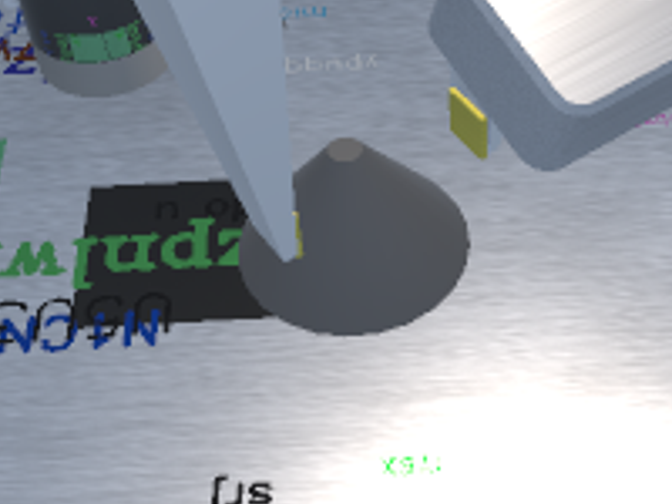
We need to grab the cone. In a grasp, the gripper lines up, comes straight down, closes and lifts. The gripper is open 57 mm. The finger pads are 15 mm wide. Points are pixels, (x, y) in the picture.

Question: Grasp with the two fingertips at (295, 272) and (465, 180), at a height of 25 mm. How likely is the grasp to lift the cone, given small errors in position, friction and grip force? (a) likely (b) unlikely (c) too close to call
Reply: b
